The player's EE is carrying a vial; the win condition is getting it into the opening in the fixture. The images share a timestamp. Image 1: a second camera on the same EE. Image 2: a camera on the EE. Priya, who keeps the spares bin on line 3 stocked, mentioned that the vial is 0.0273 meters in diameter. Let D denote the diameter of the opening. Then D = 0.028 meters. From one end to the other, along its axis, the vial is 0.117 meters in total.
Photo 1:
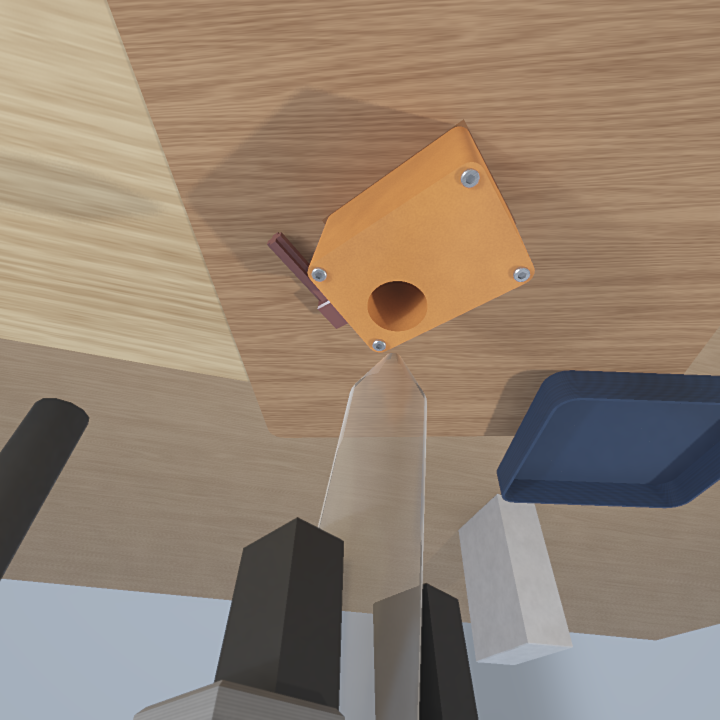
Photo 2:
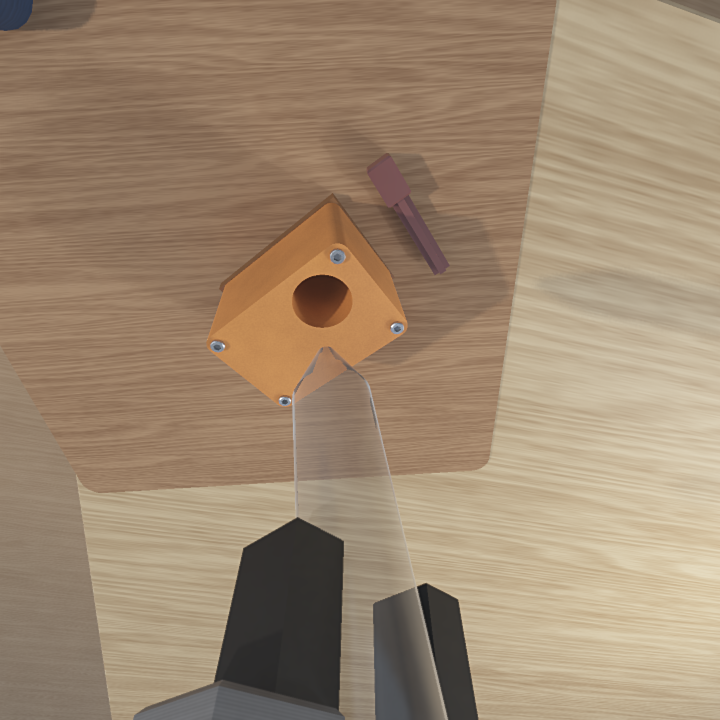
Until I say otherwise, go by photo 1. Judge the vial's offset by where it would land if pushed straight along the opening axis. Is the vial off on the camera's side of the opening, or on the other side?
the camera's side
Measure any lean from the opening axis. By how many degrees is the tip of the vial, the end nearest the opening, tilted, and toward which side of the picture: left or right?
3° to the right
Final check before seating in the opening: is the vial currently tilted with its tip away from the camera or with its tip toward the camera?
It is tilted with its tip 3° away from the camera.
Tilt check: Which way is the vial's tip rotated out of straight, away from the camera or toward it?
The tip is rotated 3° away from the camera.
